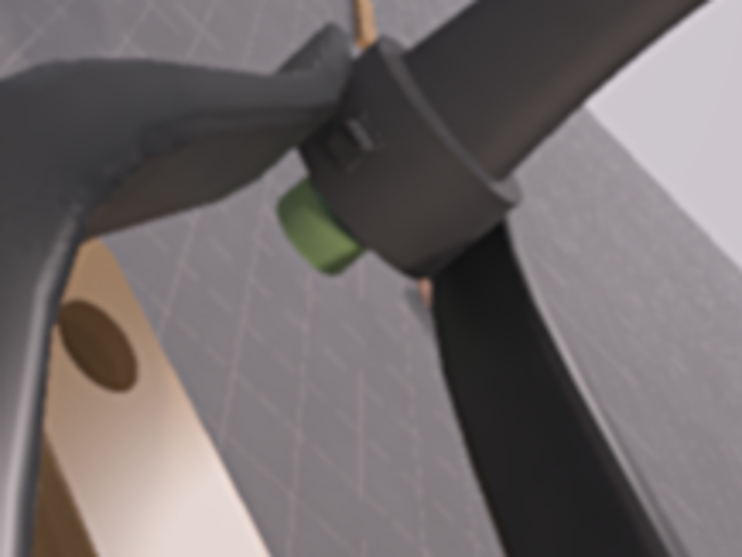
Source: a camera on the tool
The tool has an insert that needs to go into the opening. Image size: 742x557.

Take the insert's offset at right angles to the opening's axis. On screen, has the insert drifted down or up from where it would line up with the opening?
Down
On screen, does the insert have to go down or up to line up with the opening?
Up
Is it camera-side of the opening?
No.
